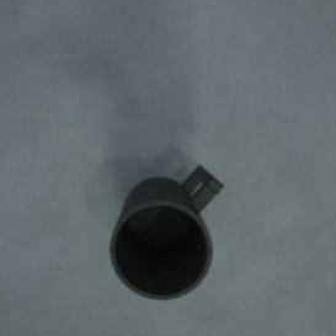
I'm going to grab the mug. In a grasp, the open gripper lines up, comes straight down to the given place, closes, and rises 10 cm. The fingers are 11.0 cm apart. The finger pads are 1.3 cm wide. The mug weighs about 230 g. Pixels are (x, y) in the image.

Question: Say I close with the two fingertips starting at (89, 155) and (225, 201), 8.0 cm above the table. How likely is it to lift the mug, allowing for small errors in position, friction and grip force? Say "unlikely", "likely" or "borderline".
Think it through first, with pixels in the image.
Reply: Way in: clear.
The fingers overlap it by 1.1 cm from their tips.
Width at the pads: 1.3 cm
Once gripped, the pads press on it head-on.
Weight: about 230 g
Center of mass: (164, 220), 4.4 cm horizontally from the middle of where it's gripped
The pads can hold that.
Answer: likely
